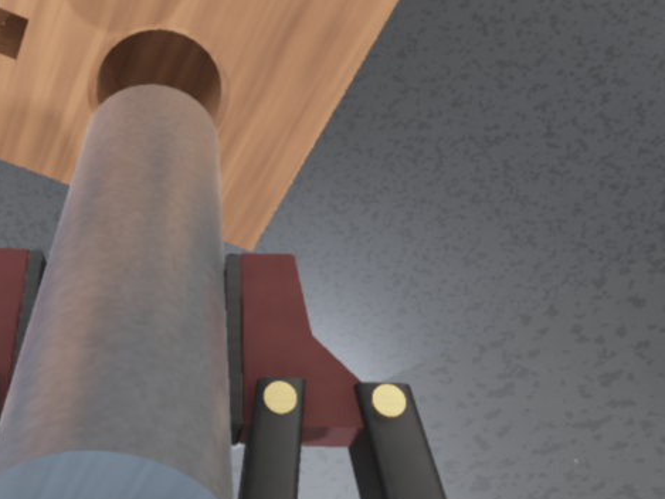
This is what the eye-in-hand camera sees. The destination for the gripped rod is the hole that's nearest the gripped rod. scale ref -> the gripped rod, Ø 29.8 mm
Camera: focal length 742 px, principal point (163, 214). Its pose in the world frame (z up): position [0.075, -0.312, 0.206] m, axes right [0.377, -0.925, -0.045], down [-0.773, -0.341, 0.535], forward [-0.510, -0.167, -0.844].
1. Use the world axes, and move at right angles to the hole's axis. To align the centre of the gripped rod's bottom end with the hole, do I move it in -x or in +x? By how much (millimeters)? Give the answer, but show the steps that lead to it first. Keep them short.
Move right ≈ -0.1 mm, along [0.26, -0.96, 0.00]
Move away from the camera ≈ -3.0 mm, along [-0.96, -0.26, 0.00]
x: -0.1 × 0.26 + -3.0 × -0.96 = 2.9 mm
Final answer: +x, 2.9 mm

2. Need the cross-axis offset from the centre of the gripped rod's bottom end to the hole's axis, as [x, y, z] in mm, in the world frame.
[2.9, 0.9, 0.0]

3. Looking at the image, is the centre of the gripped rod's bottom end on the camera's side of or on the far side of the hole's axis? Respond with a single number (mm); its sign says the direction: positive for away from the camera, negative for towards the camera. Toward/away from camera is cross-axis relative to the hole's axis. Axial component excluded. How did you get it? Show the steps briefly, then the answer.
Tip at (152, 147), hole at (158, 94)
Gap along the axis ≈ 22.8 mm
Pushed straight in, it lands at (157, 105)
Its miss has a component of 11.2 px away from the camera
Scale that way ≈ 3.74 px/mm
Offset = 11.2 / 3.74 = 3.0 mm
Final answer: 3.0

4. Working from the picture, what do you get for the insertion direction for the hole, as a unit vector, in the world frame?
[0.00, 0.00, -1.00]

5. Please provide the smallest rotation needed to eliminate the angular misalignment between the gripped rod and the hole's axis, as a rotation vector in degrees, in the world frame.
[0, 0, 0]
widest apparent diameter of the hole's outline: 127 px
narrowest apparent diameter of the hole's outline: 117 px
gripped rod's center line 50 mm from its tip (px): (134, 285)
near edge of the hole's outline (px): (165, 32)
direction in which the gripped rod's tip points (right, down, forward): [0.04, -0.53, 0.84]
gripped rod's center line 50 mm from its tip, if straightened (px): (134, 285)
